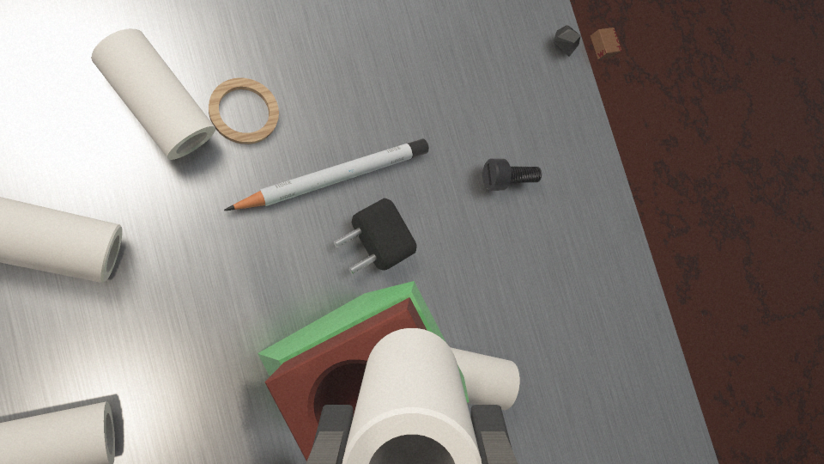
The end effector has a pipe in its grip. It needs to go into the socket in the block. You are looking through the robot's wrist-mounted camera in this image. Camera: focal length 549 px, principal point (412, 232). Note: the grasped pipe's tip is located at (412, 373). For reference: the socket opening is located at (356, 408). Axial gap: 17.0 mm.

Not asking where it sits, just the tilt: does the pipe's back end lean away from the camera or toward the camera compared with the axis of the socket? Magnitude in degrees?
away, 3°

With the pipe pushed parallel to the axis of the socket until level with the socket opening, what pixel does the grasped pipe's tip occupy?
(413, 360)

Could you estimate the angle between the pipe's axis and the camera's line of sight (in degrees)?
20°

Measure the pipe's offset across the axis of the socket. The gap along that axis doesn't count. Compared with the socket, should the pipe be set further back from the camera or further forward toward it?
Further back

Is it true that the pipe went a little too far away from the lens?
No

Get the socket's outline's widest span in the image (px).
87 px

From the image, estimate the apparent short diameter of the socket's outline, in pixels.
85 px

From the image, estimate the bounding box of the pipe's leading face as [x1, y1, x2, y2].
[365, 328, 458, 417]

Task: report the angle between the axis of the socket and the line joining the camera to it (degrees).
21°
